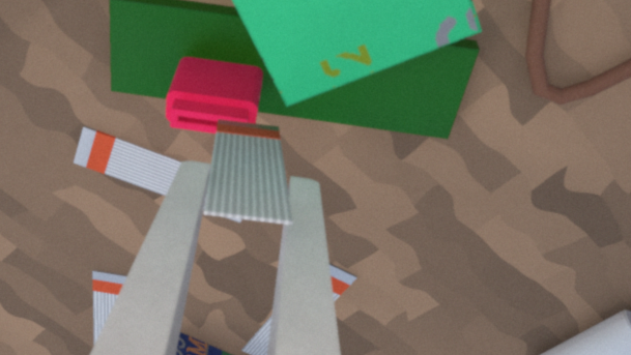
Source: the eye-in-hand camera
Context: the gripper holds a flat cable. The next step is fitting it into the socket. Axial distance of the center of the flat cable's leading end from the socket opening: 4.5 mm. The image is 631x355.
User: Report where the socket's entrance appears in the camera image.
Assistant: (208, 123)

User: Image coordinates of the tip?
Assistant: (248, 124)

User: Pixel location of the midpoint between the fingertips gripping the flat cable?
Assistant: (249, 177)

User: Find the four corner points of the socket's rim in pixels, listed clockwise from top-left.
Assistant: (178, 116), (238, 125), (238, 130), (178, 121)

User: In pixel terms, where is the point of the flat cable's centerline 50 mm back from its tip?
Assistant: (248, 205)

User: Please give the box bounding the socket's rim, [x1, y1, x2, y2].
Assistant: [178, 116, 238, 130]

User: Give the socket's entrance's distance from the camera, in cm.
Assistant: 17.0 cm

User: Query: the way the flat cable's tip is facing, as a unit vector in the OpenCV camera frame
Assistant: [0.02, -0.40, 0.92]

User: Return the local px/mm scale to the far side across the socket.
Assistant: 3.5

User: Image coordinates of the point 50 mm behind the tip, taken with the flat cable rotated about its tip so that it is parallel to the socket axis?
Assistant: (221, 273)

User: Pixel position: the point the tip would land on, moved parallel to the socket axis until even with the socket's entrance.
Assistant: (249, 114)

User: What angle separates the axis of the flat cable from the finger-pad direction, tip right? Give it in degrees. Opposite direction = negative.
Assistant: -3

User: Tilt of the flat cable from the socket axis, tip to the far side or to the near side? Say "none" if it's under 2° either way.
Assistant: Far side

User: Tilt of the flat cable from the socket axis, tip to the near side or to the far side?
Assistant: Far side

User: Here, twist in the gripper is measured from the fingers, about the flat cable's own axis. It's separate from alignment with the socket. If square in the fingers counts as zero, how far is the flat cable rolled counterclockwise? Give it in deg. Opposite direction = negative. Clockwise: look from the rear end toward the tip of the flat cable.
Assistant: 1

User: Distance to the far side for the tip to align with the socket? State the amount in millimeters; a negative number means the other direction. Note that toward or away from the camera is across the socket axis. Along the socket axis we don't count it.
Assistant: 4.9

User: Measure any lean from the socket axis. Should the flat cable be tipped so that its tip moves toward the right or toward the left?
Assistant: Its tip should move toward the right.

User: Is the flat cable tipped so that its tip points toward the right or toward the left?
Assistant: Its tip points toward the left.
